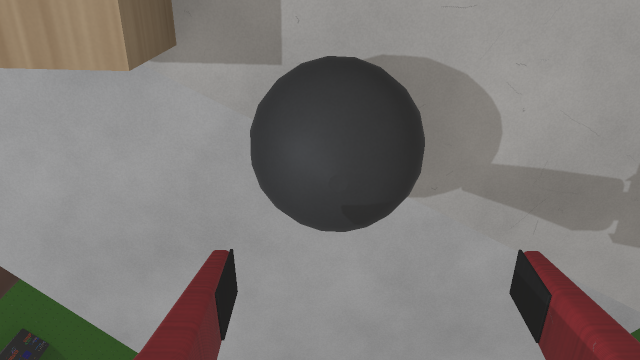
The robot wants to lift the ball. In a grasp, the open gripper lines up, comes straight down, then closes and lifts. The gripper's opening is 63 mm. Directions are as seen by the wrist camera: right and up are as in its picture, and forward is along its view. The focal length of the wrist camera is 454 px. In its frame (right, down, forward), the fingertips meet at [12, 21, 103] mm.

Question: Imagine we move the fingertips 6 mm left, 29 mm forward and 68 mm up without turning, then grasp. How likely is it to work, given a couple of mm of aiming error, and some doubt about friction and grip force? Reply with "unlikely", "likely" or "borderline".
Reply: unlikely

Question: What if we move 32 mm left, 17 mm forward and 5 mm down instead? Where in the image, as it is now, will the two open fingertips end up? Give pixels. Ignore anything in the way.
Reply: [127, 276] and [364, 277]

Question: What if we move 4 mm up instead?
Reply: [235, 253] and [513, 254]

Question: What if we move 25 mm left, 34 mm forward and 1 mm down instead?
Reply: [175, 252] and [383, 253]

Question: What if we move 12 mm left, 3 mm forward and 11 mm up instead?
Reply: [187, 220] and [456, 220]

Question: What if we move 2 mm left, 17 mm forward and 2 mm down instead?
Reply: [238, 265] and [476, 266]

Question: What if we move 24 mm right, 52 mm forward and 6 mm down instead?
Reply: [333, 257] and [518, 258]
